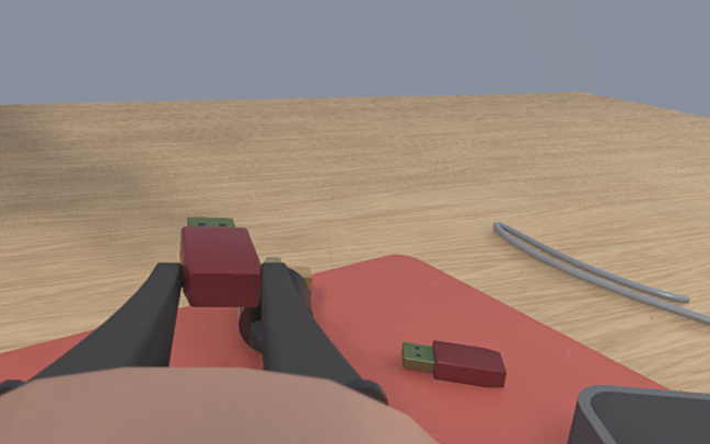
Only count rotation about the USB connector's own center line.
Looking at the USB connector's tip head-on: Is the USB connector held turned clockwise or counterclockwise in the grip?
Counterclockwise
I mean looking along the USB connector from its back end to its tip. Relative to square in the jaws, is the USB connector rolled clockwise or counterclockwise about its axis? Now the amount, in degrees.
Clockwise, 5 deg
